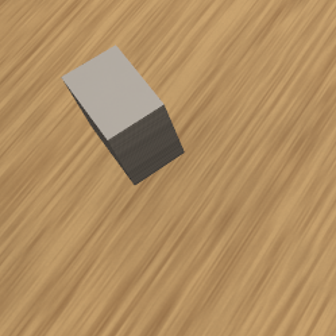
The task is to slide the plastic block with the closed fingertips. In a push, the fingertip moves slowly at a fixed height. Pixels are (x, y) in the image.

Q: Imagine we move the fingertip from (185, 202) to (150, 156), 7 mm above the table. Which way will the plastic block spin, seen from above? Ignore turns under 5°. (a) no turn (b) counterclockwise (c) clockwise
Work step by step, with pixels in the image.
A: In the image, it goes mostly up.
The center of mass is at (125, 116). Projected to the push's height, it's at (133, 130).
The push's line passes through the center of mass.
Pushing up, through the center of mass, slides it with almost no turn.
Answer: a
